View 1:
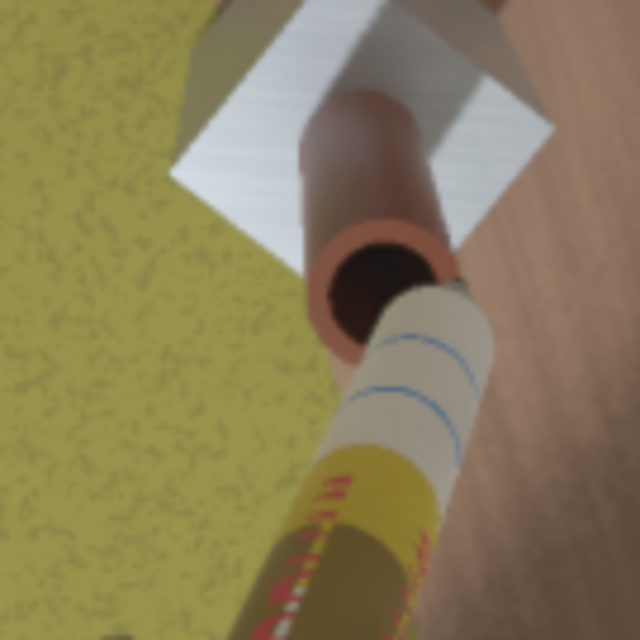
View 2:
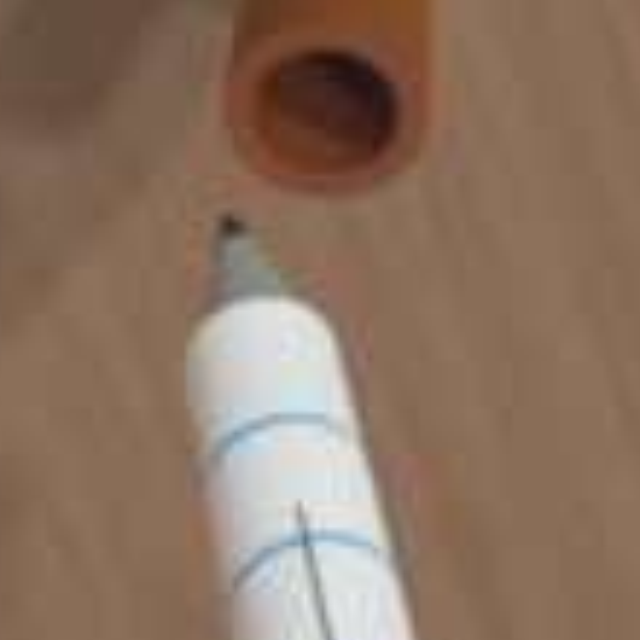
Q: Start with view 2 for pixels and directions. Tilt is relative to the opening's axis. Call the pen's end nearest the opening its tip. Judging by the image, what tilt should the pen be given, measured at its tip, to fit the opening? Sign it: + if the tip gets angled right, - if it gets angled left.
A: 11.6°
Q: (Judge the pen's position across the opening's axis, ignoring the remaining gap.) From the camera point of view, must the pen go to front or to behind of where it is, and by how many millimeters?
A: To front, 4 mm
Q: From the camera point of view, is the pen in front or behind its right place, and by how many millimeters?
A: Behind, 4 mm
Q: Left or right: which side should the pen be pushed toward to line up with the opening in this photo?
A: right
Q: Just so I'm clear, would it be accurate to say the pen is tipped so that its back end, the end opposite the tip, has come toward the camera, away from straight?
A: Yes
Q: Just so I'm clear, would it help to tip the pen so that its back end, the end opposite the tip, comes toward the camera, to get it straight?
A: No
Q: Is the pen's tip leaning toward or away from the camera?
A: It's leaning away from the camera.
